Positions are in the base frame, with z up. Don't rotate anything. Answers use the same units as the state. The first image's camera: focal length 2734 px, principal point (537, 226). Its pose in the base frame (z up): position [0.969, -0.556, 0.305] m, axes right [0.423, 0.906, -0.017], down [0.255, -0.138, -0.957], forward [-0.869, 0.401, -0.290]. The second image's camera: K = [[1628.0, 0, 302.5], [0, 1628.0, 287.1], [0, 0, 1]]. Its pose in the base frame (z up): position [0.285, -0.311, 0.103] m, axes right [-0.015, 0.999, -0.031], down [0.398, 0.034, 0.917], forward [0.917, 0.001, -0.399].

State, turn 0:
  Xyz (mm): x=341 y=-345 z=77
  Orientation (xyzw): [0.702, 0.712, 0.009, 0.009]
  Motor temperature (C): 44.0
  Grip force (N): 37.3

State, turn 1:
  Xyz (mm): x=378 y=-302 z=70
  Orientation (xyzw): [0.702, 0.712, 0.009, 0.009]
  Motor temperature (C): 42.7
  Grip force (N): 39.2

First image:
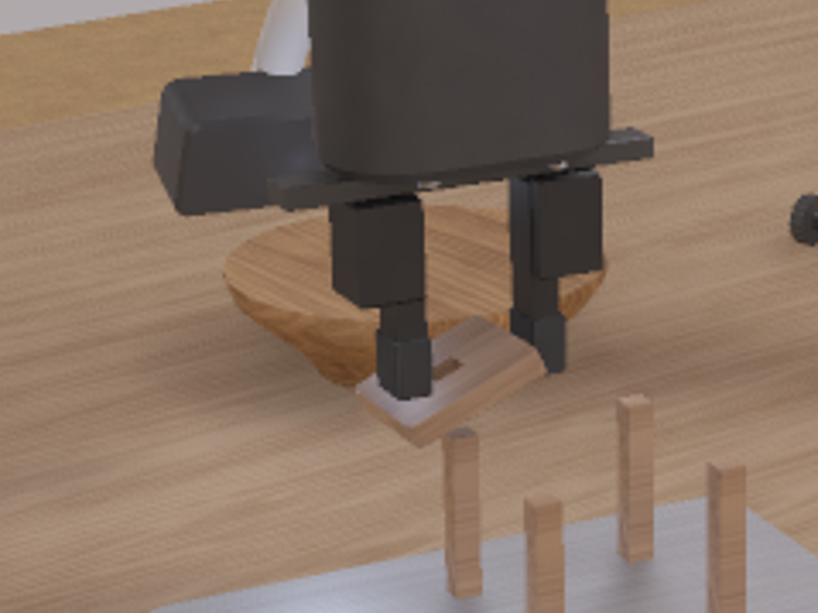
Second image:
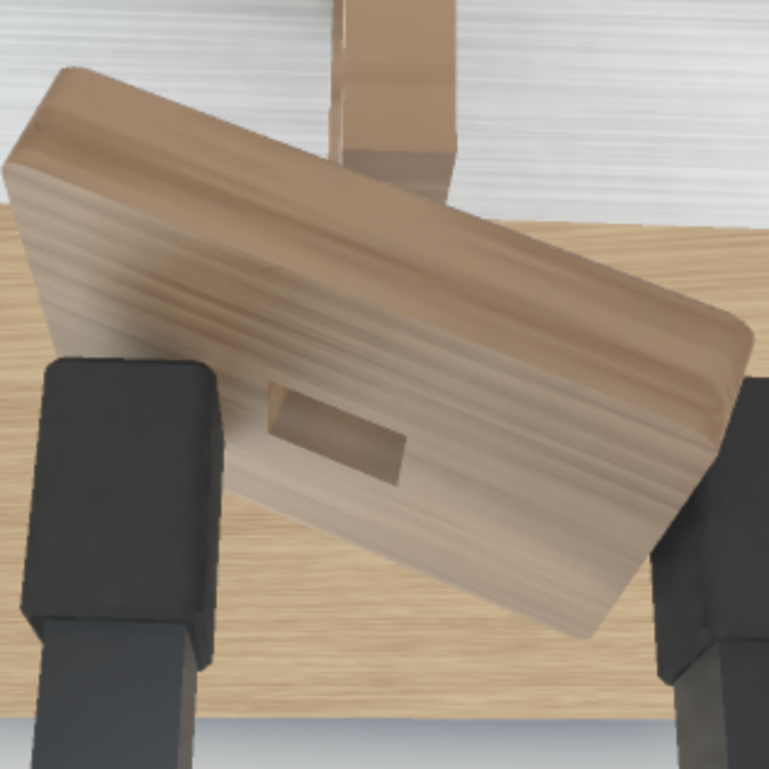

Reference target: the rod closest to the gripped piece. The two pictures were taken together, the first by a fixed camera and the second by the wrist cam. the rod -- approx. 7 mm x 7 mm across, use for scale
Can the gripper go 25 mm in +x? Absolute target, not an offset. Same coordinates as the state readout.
x=403 y=-302 z=70

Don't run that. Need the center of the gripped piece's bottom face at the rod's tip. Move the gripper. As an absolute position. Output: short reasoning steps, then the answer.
Now at x=378 y=-302 z=70
Move by x=0 y=1 z=-11
x: 378 + 0 = 378
y: -302 + 1 = -301
z: 70 - 11 = 59
Answer: x=378 y=-301 z=59
